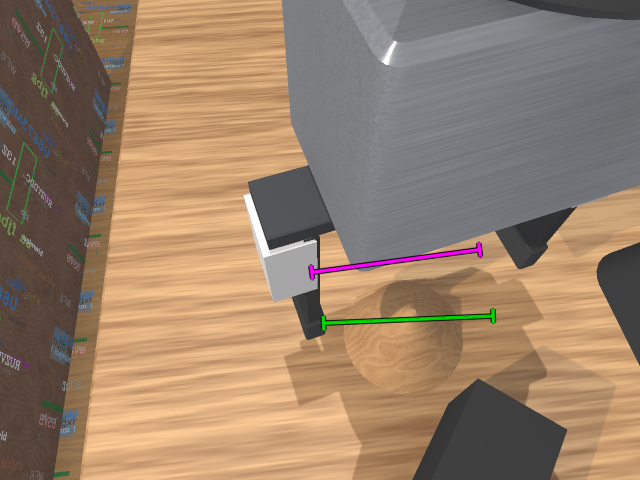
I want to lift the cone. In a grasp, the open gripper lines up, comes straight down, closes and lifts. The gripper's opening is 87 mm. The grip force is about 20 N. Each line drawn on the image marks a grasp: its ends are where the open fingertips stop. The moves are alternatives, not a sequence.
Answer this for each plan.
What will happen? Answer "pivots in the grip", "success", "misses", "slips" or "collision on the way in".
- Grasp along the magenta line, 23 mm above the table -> misses
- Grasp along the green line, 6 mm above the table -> slips
